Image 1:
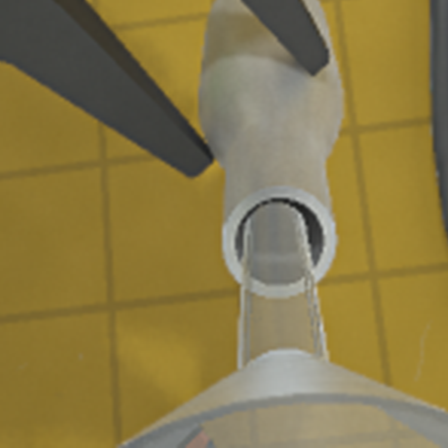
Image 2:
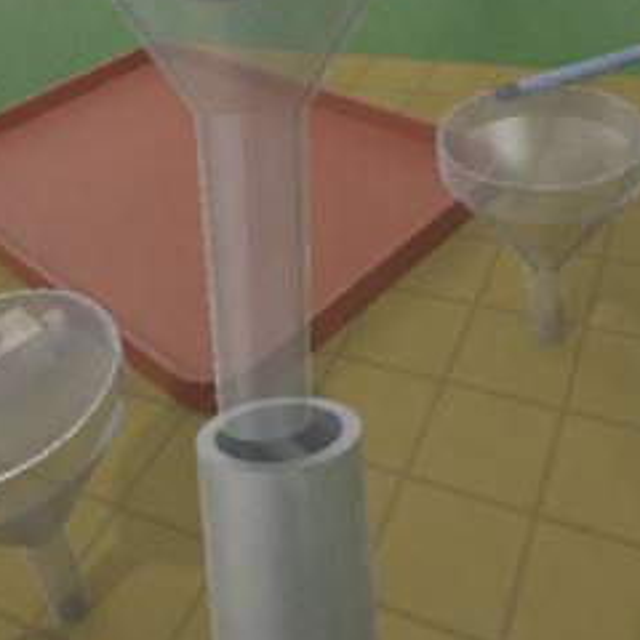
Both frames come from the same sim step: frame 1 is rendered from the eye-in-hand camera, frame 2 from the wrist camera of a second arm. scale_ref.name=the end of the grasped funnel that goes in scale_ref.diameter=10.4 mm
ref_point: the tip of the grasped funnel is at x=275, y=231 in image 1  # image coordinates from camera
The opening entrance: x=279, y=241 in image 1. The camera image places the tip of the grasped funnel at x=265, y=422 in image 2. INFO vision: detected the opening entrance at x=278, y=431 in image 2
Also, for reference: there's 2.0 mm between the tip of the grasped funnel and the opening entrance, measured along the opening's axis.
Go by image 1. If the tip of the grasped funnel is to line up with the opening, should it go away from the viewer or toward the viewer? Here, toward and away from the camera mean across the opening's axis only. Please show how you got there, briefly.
Image 1: tip at x=275, y=231, opening at x=279, y=241
Image 2: tip at x=265, y=422, opening at x=278, y=431
Let g be the gap along the axis, d the offset away from image 1's camera, and s the offset to the right in image 1
s ≈ -0.5 mm
In image 1 it looks -1.3 mm out along the axis: 0.5 g + 0.87 d = -1.3
In image 2 it looks 0.9 mm out along the axis: 0.91 g + 0.32 d + 0.24 s = 0.9
Solving: g = 2.1 mm, d = -2.7 mm
=> away

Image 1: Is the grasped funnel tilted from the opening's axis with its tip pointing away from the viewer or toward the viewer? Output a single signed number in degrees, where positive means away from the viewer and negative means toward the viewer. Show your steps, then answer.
Tip at x=275, y=231
30 mm back along its center line: x=285, y=405
If it were straight, that would be at x=284, y=388
The difference has a component of 17.9 px away from the viewer
At about 9.26 px/mm, that's 17.9 / 9.26 = 1.9 mm
Its tail end leans asin(1.9 / 30) = 4° that way, so its tip points toward the viewer
=> -4
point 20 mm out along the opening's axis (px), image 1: x=285, y=337
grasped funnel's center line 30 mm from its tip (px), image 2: x=250, y=94
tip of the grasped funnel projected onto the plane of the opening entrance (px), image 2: x=267, y=444
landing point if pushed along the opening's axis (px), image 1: x=274, y=223

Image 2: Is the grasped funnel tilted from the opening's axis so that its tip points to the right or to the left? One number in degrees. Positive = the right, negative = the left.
-2

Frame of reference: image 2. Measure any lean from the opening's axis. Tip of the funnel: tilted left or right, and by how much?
Left by 2°
